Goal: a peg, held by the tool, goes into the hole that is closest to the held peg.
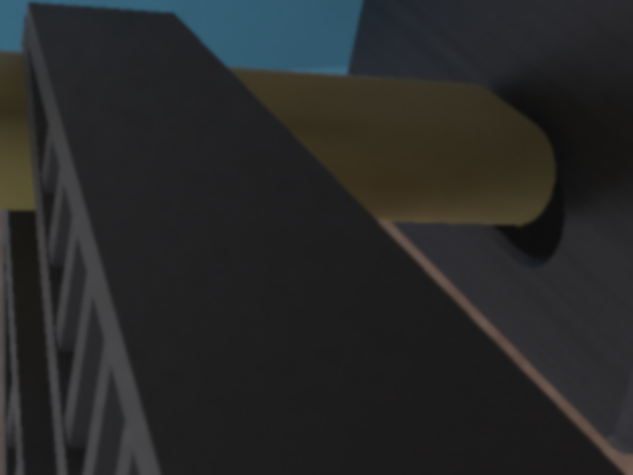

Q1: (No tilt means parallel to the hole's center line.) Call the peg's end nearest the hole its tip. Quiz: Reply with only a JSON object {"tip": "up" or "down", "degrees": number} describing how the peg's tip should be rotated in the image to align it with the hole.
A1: {"tip": "up", "degrees": 6}
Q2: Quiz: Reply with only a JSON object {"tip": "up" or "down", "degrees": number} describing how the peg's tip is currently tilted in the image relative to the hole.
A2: {"tip": "down", "degrees": 6}
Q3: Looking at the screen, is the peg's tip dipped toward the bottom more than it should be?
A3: Yes
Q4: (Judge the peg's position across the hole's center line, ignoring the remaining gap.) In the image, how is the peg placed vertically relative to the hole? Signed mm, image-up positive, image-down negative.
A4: +3 mm
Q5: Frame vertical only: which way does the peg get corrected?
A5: Toward the bottom
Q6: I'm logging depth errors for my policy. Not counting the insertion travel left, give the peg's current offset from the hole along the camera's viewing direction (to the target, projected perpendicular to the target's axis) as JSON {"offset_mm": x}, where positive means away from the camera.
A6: {"offset_mm": -2}
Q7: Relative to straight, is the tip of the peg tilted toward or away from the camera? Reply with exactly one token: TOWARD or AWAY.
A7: AWAY
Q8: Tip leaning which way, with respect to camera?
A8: Away from the camera.
